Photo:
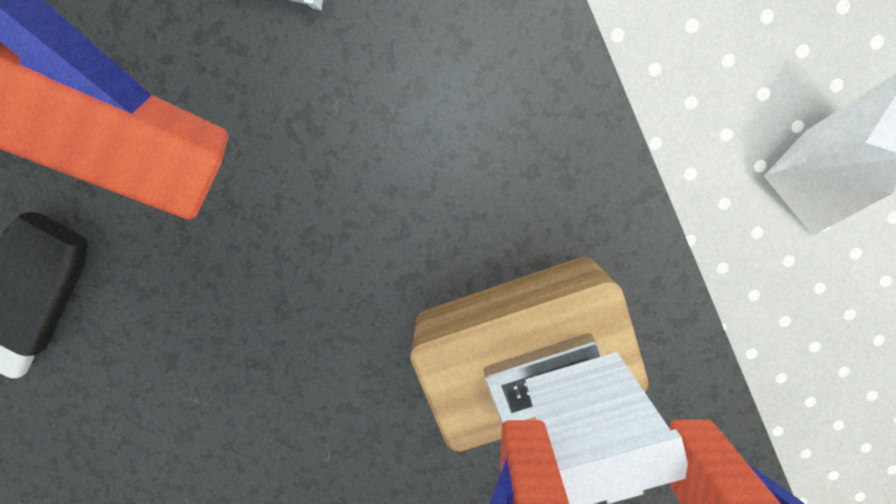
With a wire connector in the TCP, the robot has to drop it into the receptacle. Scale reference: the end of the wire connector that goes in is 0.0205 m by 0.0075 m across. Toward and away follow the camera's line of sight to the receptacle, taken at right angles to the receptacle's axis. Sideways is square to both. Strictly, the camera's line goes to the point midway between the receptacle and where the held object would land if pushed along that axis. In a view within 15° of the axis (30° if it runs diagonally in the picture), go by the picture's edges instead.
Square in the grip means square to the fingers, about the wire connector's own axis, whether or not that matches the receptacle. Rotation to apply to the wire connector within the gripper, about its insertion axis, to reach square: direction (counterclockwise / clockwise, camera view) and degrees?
clockwise, 19°
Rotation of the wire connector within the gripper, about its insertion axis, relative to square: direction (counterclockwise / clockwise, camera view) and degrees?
counterclockwise, 19°
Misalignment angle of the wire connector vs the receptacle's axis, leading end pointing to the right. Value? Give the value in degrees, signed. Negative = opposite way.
0
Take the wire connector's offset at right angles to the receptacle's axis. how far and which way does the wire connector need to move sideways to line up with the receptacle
5.9 mm left
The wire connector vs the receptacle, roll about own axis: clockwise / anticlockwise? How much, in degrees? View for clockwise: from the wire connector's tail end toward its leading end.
Clockwise, 1 degree
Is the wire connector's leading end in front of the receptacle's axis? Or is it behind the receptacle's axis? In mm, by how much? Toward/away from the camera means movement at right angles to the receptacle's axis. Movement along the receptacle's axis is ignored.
In front, 2.3 mm
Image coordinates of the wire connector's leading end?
(574, 379)
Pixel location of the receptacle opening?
(549, 385)
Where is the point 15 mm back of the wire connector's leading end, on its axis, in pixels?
(594, 421)
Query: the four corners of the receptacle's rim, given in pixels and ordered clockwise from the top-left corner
(500, 385), (588, 357), (597, 386), (511, 413)
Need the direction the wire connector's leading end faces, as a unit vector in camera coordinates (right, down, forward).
[0.00, -0.28, 0.96]
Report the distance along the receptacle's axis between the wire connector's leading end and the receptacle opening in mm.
5.0 mm
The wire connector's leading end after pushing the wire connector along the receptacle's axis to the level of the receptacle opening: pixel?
(569, 368)
